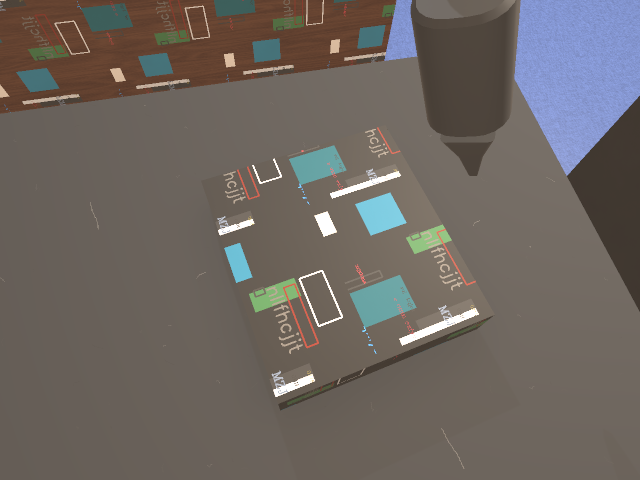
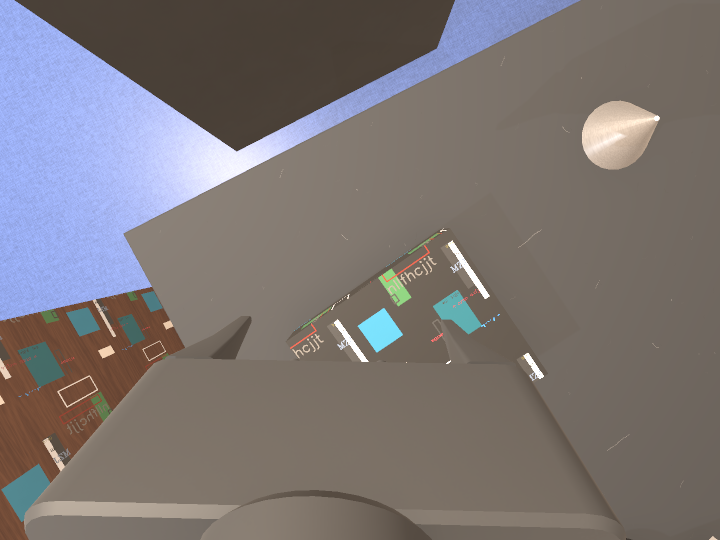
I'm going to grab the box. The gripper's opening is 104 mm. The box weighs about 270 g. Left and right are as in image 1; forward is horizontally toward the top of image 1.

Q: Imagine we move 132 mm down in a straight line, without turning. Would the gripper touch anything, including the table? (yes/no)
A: yes
